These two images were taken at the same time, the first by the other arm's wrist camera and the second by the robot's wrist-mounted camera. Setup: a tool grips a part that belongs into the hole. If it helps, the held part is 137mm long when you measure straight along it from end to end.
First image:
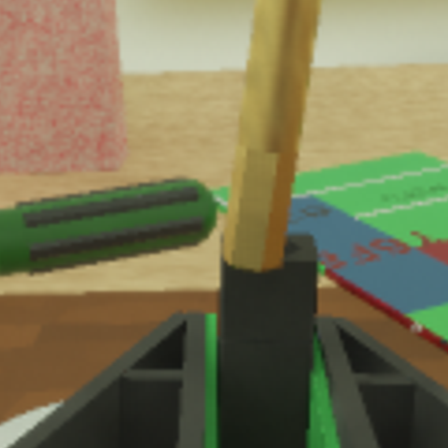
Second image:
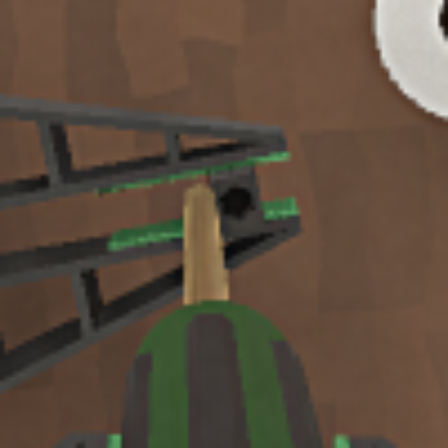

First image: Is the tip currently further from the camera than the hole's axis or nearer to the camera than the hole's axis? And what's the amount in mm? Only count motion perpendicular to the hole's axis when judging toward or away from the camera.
5.7 mm nearer
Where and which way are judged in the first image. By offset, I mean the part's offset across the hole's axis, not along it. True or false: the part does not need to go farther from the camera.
False
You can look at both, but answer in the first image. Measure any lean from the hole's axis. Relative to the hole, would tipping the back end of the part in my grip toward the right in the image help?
No
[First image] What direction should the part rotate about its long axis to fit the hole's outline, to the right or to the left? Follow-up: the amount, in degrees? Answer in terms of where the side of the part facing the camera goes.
Can't tell exactly from this view: probably between 7.0° right and 35.0° right. I'd look again from closer, or from another side.
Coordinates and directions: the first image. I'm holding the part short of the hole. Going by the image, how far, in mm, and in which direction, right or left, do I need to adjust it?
1.5 mm, right
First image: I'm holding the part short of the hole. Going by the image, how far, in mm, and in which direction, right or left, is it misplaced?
1.5 mm, left
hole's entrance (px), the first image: (269, 246)
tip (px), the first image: (250, 263)
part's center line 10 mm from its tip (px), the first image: (267, 145)
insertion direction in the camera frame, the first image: [-0.06, 0.95, 0.30]
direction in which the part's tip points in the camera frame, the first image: [-0.15, 0.95, 0.29]
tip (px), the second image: (199, 198)
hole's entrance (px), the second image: (237, 203)
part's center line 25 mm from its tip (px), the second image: (202, 239)
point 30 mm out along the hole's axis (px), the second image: (242, 233)
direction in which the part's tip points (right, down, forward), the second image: [-0.06, -0.30, 0.95]
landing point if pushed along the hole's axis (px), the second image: (199, 198)
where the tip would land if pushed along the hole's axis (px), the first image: (250, 267)
